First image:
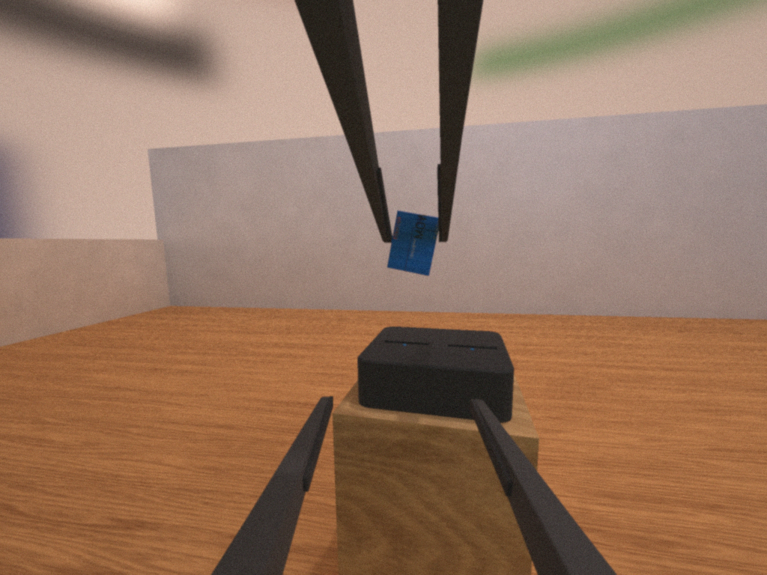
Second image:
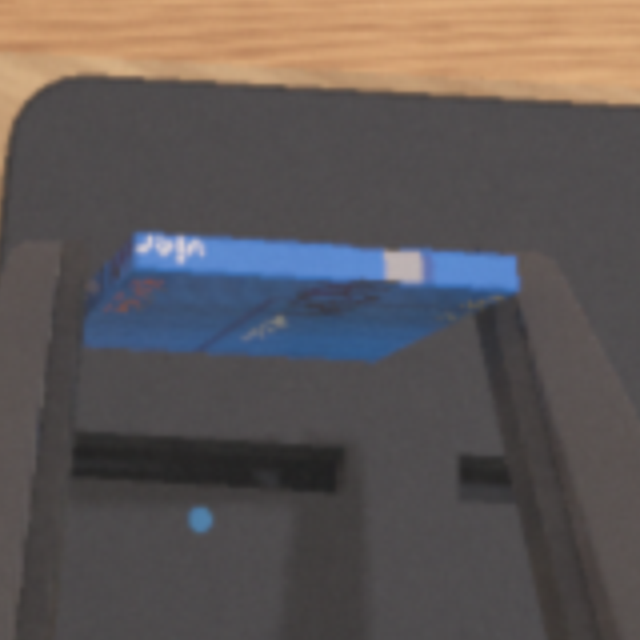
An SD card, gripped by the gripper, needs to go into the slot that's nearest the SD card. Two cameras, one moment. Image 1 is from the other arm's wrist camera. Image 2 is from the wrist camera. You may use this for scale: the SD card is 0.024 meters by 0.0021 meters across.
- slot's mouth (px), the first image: (406, 342)
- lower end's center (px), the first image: (407, 271)
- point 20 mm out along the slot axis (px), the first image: (405, 308)
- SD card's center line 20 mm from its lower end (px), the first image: (414, 236)
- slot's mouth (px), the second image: (202, 461)
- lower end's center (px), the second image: (216, 338)
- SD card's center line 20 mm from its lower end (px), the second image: (281, 294)
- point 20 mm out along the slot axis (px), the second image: (205, 435)
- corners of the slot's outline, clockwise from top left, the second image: (62, 429), (346, 447), (345, 494), (58, 476)
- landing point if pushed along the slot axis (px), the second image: (209, 409)
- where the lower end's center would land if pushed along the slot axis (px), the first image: (408, 340)
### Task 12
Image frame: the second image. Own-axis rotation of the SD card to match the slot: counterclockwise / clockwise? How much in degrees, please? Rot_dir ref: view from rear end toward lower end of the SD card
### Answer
2 degrees clockwise
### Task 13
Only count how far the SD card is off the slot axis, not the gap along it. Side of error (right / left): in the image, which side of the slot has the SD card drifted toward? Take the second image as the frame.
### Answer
Right
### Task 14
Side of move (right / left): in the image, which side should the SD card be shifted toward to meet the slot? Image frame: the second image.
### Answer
Left
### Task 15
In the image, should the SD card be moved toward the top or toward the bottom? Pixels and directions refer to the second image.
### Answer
Bottom
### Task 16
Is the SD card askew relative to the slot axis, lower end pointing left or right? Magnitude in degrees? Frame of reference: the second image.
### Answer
11 degrees left
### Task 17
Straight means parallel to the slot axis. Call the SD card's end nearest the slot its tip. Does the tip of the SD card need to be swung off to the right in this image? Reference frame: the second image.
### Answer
Yes.
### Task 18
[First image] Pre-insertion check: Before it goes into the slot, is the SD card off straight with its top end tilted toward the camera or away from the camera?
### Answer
Its top end is tilted 2° toward the camera.
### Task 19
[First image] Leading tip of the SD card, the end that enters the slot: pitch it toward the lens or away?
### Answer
Toward the lens
